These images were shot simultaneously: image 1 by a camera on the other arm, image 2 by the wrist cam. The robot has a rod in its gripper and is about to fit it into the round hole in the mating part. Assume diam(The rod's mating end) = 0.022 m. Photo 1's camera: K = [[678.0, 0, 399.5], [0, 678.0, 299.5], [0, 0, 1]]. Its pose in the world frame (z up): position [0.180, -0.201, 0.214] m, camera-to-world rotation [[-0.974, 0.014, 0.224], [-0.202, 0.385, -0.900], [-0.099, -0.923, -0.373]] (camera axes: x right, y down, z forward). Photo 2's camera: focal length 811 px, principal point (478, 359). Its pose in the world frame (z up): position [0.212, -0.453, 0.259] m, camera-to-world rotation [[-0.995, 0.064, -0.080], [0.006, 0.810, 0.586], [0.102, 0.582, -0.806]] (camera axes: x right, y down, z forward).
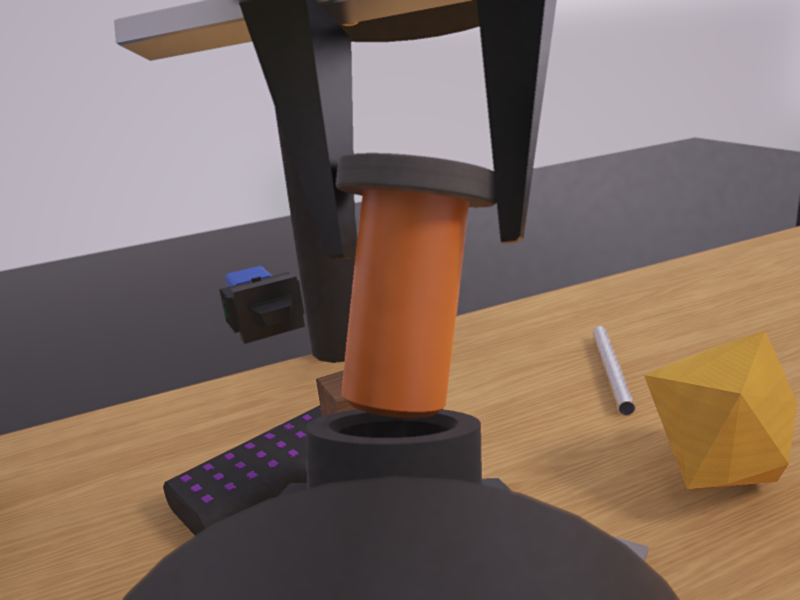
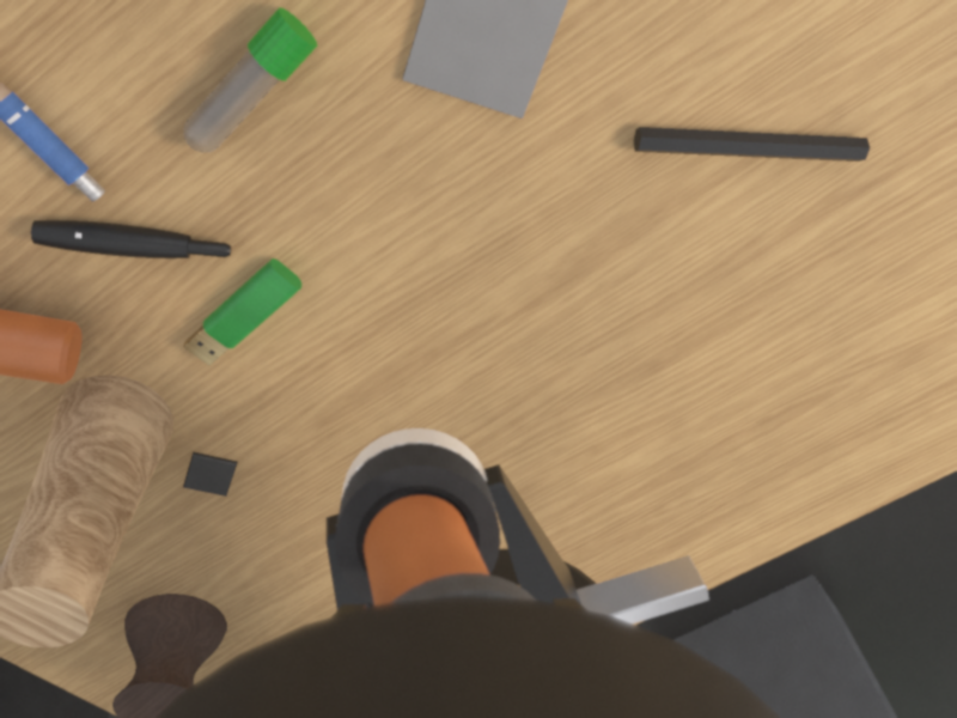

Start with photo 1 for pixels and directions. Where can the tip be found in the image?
(392, 406)

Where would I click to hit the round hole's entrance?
(393, 423)

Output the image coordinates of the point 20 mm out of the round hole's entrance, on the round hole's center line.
(391, 326)

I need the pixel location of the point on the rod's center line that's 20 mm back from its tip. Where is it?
(403, 312)

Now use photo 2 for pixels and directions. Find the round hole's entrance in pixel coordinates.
(418, 542)

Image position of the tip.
(415, 540)

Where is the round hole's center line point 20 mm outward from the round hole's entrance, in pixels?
(420, 591)

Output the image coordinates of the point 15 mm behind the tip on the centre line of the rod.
(427, 575)

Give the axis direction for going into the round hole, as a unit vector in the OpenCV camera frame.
[-0.09, -0.26, 0.96]

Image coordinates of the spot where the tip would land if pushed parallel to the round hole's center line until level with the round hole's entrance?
(415, 533)

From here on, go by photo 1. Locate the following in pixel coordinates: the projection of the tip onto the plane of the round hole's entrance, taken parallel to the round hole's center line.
(393, 420)

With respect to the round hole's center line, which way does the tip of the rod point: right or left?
Left

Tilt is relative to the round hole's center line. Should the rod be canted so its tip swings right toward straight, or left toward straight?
Right

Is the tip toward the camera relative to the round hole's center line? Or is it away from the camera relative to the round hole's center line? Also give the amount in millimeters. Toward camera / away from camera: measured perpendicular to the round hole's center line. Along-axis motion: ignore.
2 mm away

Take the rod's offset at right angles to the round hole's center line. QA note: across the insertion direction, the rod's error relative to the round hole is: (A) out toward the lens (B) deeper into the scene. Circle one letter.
B

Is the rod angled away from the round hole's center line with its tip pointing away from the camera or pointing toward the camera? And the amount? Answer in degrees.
2.0° away

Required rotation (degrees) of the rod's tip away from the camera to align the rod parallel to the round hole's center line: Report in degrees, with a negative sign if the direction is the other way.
-2.0

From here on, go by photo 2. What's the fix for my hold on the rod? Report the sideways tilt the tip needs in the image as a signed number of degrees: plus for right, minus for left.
7.7°

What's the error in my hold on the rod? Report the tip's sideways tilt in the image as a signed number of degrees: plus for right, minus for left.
-7.7°
